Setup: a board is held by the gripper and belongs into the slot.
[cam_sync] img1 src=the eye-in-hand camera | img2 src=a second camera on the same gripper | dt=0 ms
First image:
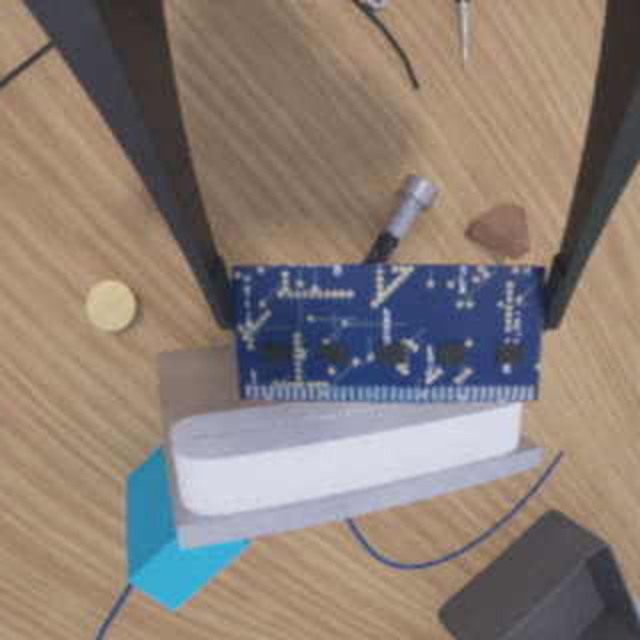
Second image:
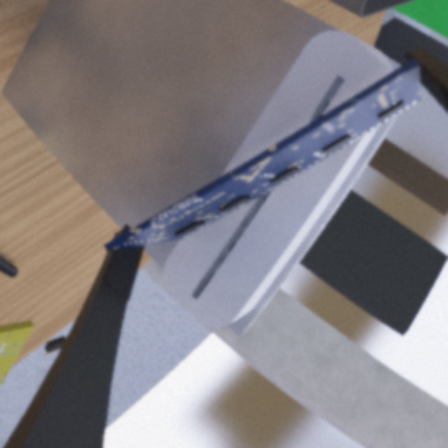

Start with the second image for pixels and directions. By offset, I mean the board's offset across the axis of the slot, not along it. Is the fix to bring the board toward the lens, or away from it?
Away from the lens, 9.1 mm.
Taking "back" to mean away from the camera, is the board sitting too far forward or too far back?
too far forward
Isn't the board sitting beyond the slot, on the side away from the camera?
No
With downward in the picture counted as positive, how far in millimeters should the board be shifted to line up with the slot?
+5.6 mm
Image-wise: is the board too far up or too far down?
Too far up
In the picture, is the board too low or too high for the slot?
It's too high in the picture.
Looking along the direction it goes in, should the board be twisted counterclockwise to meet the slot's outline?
Yes.
